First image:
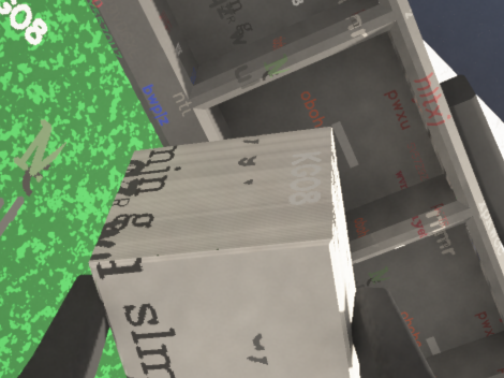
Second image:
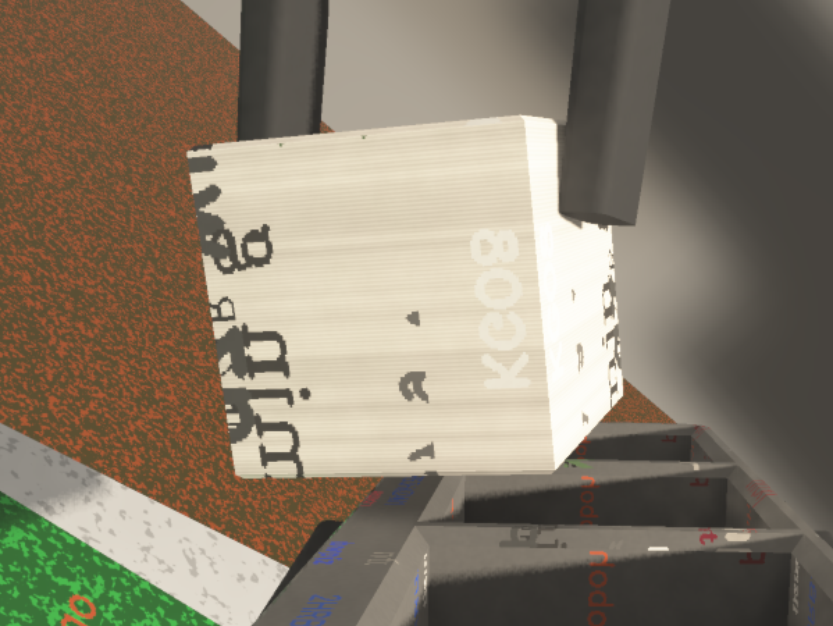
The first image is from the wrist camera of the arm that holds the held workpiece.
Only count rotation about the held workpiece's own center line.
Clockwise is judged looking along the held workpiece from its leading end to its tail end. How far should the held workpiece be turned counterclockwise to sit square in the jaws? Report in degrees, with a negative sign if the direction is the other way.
+14
